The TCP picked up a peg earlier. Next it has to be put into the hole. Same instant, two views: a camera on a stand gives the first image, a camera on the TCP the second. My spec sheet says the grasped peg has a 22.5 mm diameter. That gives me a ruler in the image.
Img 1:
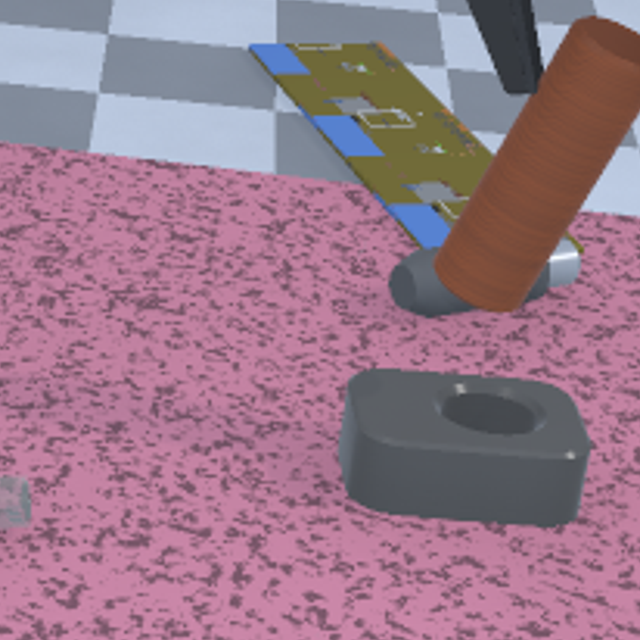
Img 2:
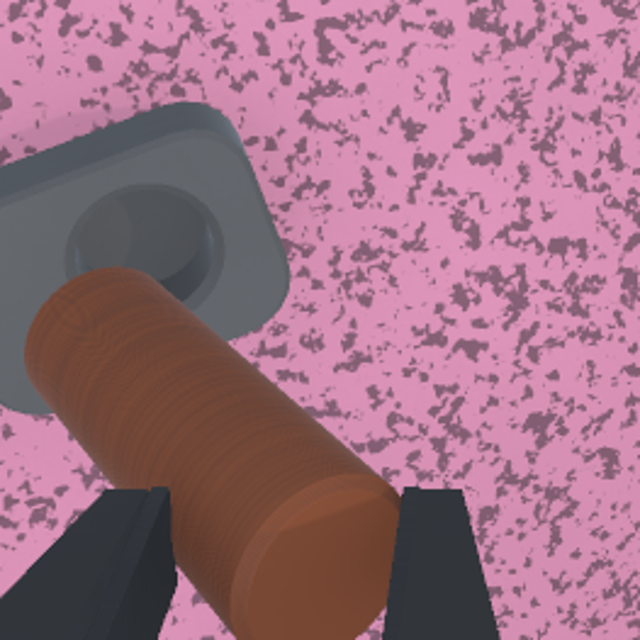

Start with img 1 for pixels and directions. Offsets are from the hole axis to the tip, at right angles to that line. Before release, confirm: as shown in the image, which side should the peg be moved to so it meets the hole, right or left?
Right

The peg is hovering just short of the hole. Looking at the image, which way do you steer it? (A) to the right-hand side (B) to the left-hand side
A

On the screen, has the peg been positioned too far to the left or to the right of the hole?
It has been positioned too far to the left.

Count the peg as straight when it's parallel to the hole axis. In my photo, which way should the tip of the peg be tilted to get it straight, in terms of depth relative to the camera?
Toward the camera

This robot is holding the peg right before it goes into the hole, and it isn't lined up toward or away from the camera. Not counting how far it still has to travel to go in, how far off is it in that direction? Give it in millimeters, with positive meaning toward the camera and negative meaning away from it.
-1.1 mm

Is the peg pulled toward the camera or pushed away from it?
pushed

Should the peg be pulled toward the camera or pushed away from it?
pulled

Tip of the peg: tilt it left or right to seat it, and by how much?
Right by 19°

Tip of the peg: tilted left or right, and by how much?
Left by 19°
